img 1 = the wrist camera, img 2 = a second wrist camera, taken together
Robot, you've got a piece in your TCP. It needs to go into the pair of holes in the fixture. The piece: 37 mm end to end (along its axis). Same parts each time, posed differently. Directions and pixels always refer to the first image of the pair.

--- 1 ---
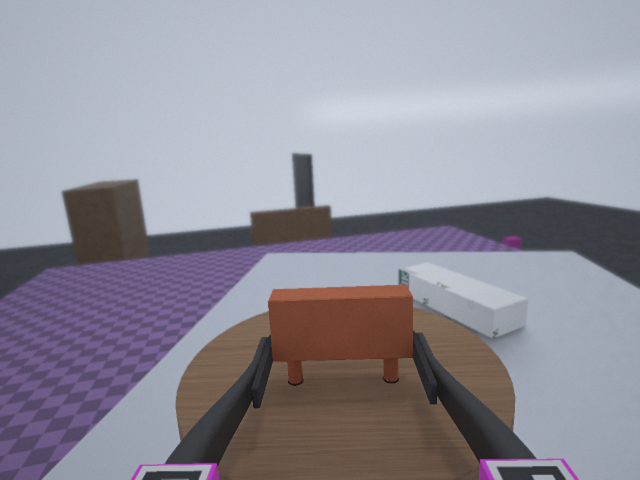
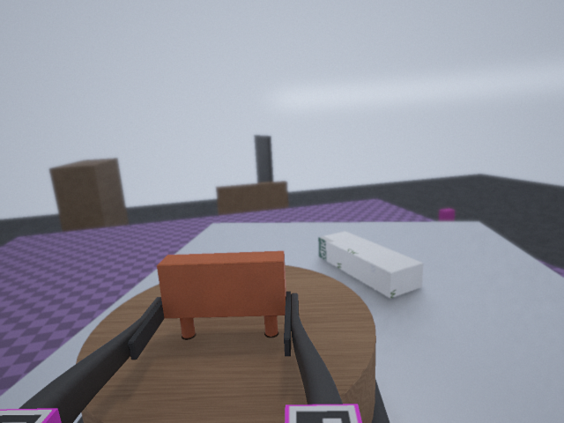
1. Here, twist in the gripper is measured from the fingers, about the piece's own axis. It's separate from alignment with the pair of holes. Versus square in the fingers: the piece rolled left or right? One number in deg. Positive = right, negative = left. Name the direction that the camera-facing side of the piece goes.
0
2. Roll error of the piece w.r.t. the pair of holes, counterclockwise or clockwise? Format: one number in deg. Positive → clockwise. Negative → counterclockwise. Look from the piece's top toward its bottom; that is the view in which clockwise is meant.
0
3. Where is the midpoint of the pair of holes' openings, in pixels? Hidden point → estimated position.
(343, 379)
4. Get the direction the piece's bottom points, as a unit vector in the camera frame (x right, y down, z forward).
[0.05, 0.97, 0.24]

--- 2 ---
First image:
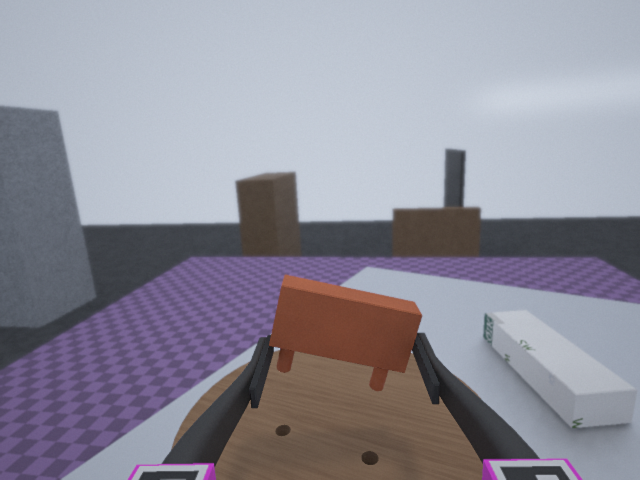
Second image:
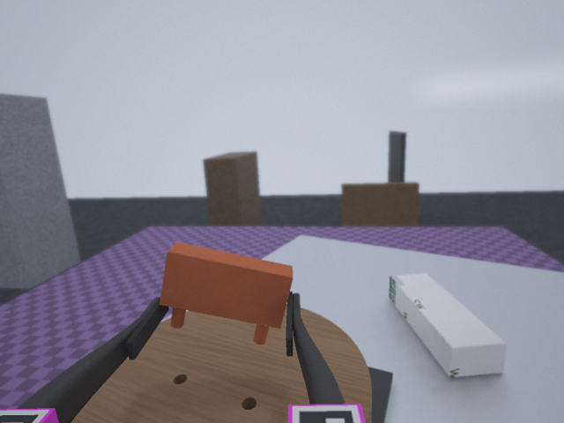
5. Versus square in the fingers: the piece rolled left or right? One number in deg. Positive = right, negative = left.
2
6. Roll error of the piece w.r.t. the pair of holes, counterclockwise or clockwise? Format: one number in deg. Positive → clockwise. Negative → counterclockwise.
-25
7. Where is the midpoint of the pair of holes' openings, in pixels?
(324, 443)
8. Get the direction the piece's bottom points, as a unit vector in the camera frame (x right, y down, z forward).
[-0.22, 0.95, 0.24]

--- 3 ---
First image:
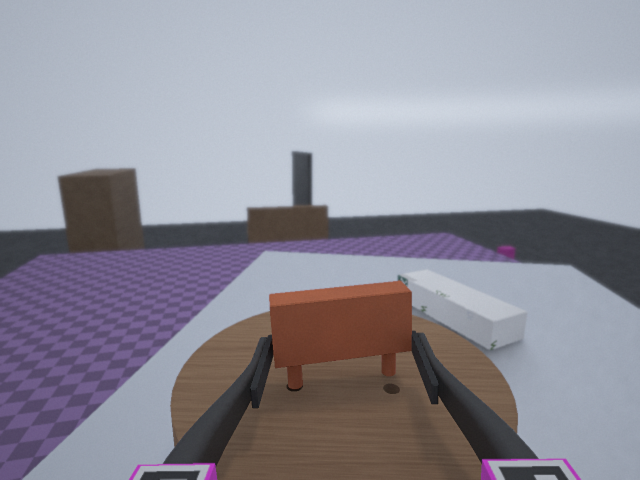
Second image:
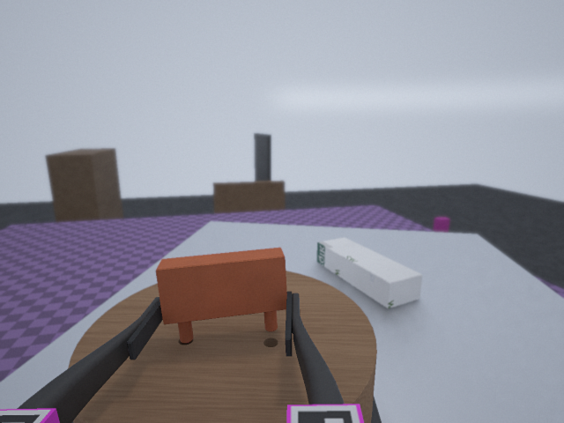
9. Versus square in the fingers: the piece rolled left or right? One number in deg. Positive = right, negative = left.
10
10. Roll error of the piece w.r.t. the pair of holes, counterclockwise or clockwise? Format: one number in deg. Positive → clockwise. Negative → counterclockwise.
-10
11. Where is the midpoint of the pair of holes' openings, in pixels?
(342, 387)
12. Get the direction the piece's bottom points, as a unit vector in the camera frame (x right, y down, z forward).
[0.05, 0.97, 0.24]

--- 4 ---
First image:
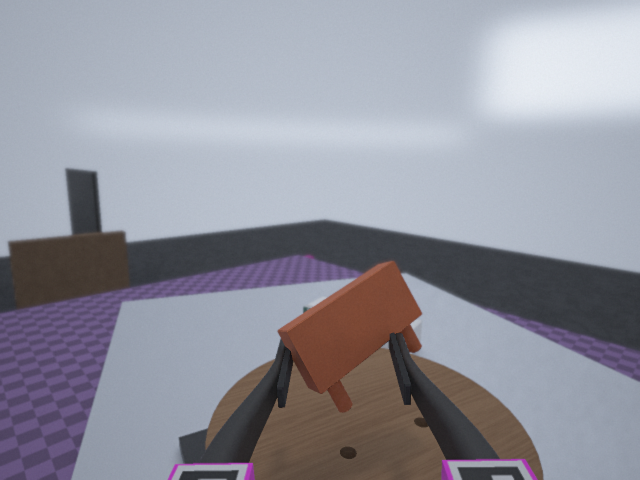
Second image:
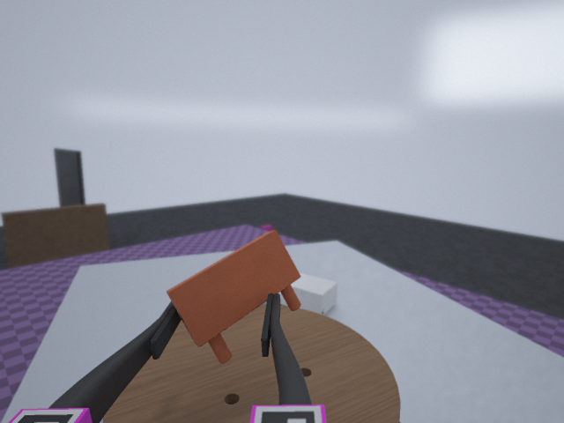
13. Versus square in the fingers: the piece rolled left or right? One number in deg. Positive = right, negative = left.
29
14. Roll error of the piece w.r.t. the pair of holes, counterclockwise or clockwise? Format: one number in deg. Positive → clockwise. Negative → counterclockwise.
0
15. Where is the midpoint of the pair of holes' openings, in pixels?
(387, 436)
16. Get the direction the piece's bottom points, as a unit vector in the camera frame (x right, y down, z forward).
[0.48, 0.88, 0.02]

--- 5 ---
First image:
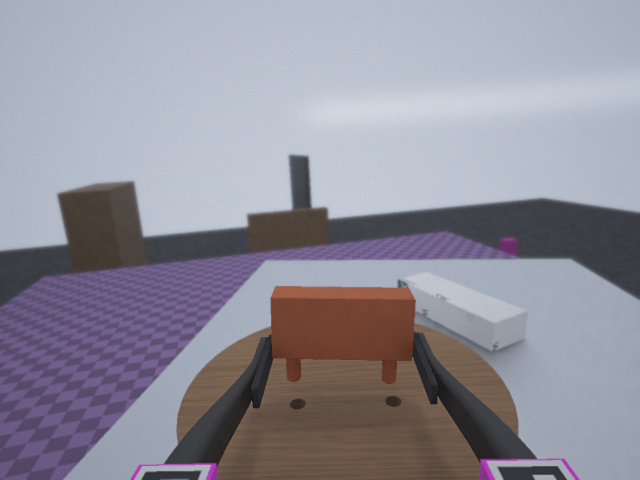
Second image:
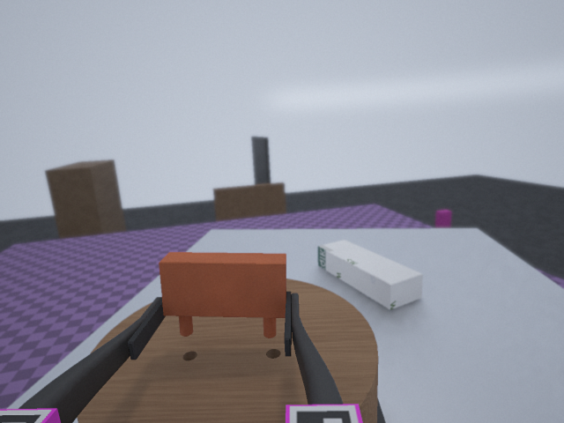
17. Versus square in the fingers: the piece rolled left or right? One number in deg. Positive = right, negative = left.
0
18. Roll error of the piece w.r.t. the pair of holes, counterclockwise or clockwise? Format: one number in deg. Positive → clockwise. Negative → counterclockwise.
1
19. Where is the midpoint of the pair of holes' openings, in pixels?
(345, 402)
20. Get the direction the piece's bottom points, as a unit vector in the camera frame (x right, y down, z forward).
[0.00, 0.97, 0.23]
